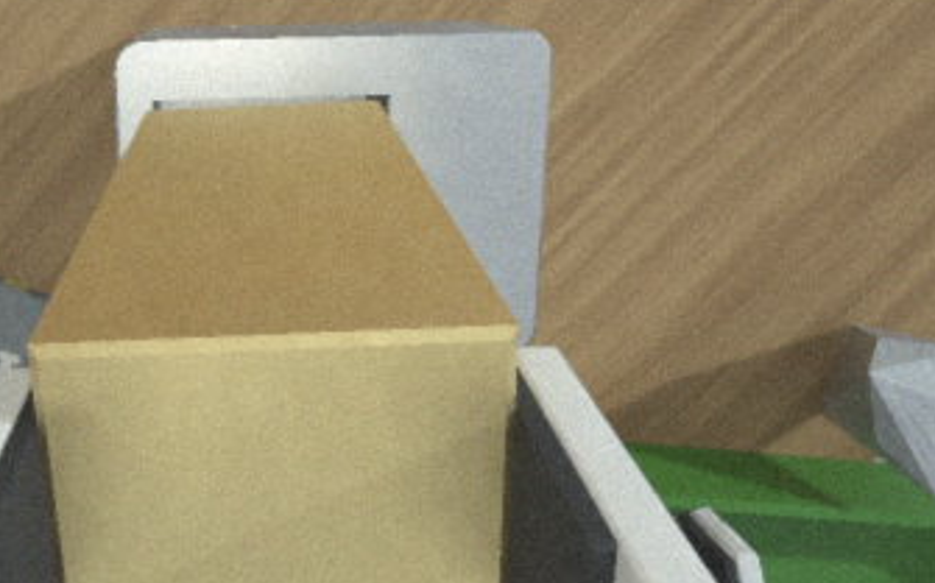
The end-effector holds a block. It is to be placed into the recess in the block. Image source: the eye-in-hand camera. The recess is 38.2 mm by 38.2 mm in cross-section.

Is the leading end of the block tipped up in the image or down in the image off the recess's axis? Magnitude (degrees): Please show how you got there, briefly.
Leading end at (266, 214)
50 mm back along its center line: (272, 352)
If it were straight, that would be at (292, 322)
The difference has a component of 30.5 px down in the image
At about 8.91 px/mm, that's 30.5 / 8.91 = 3.4 mm
Its back end leans asin(3.4 / 50) = 4° that way, so its leading end points up in the image
Answer: Up, 4°
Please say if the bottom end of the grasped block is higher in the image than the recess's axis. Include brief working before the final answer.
Leading end at (266, 214), recess at (272, 213)
Gap along the axis ≈ 12.0 mm
Pushed straight in, it lands at (262, 198)
Its miss has a component of 15.6 px up in the image
Scale that way ≈ 5.93 px/mm
Offset = 15.6 / 5.93 = 2.6 mm
Answer: Yes
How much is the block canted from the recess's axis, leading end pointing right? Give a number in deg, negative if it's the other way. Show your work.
Leading end at (266, 214)
50 mm back along its center line: (272, 352)
If it were straight, that would be at (292, 322)
The difference has a component of 20.4 px left
At about 9.45 px/mm, that's 20.4 / 9.45 = 2.2 mm
Its back end leans asin(2.2 / 50) = 3° that way, so its leading end points right
Answer: 3
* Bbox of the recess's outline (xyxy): [152, 94, 390, 326]
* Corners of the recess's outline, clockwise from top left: (152, 100), (390, 94), (385, 319), (162, 326)
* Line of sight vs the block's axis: 17°
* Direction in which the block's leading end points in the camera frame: [0.01, -0.34, 0.94]
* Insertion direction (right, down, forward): [-0.03, -0.27, 0.96]
